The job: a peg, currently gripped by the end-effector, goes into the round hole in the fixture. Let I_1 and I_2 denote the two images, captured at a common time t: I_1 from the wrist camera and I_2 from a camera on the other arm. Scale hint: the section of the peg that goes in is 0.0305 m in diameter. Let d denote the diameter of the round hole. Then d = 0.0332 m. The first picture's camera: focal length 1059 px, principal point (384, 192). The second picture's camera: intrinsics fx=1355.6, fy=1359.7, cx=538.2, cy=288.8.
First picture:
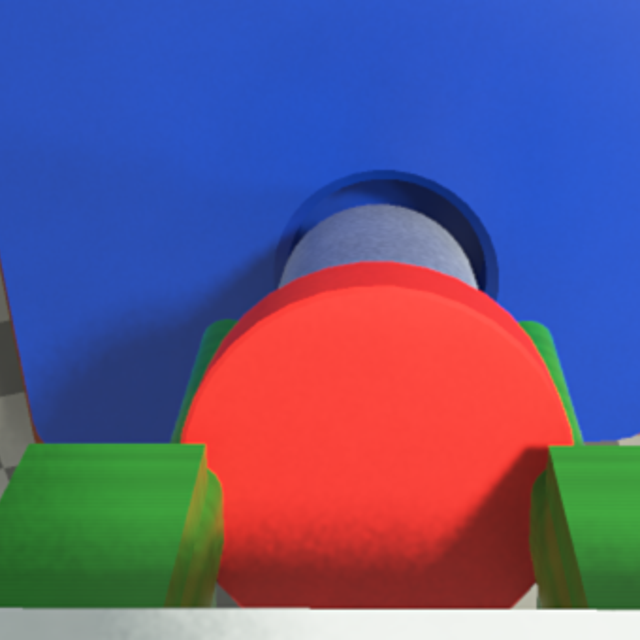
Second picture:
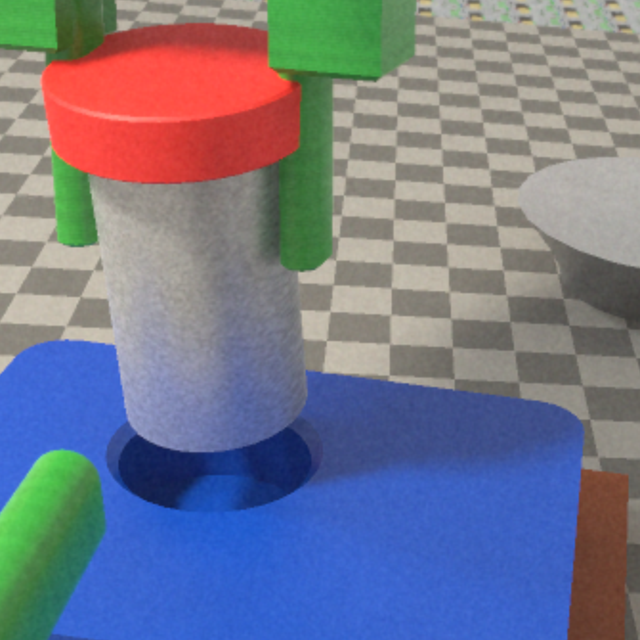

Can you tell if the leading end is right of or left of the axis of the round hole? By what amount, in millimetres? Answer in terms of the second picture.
0 mm
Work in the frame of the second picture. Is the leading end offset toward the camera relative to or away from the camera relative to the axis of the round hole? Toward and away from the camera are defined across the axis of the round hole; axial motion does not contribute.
Toward
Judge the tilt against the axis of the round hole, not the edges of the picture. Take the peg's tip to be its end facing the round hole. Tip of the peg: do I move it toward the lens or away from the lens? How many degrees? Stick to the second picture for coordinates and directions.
Toward the lens, 3°
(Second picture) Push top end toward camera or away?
away
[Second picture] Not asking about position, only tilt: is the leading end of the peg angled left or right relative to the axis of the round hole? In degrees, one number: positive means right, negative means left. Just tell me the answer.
6
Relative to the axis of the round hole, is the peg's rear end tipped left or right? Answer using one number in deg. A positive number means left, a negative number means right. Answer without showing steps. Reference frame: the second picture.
6
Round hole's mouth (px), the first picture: (385, 279)
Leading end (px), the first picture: (378, 301)
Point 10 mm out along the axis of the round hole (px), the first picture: (381, 302)
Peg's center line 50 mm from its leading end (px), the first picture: (377, 437)
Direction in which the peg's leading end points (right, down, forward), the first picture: [0.00, -0.19, 0.98]
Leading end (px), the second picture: (217, 398)
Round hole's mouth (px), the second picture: (216, 449)
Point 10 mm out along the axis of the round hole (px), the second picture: (216, 401)
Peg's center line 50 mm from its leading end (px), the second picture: (186, 129)
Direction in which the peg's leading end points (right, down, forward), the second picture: [-0.02, 0.86, 0.50]
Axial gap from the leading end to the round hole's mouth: 11 mm
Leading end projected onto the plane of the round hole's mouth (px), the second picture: (217, 452)
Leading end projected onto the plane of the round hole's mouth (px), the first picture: (382, 276)
